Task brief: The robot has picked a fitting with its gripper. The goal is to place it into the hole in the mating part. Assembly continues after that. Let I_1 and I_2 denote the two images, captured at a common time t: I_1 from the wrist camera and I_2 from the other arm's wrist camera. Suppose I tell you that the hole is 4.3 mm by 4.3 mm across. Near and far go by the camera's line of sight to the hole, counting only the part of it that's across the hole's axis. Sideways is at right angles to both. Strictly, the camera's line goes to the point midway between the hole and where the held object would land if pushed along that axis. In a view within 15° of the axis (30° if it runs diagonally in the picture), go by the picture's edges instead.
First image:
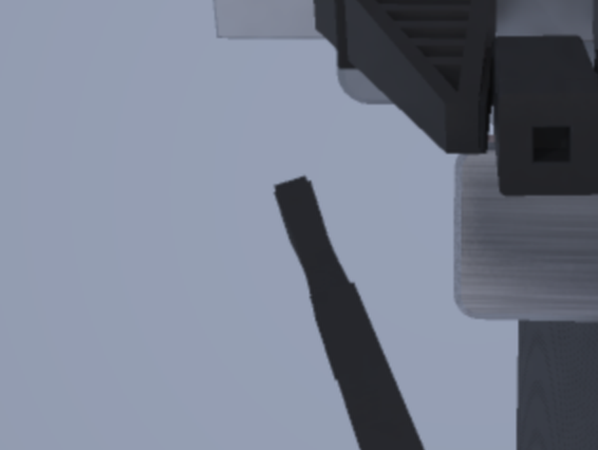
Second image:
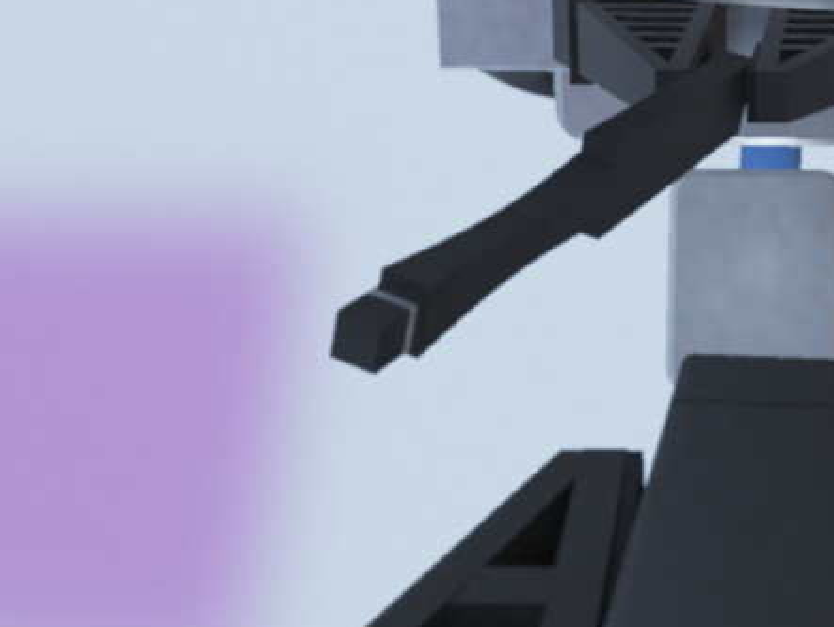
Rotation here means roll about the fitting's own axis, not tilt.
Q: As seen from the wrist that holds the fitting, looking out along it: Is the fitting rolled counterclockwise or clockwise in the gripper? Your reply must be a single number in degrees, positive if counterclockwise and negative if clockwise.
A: 14
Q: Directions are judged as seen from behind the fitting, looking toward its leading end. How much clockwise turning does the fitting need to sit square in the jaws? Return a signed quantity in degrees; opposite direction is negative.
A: 14
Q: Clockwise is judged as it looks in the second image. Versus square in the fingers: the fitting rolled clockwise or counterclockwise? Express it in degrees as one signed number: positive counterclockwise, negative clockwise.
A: -14
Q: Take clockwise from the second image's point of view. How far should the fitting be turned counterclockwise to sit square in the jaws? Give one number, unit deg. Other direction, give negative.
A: 14
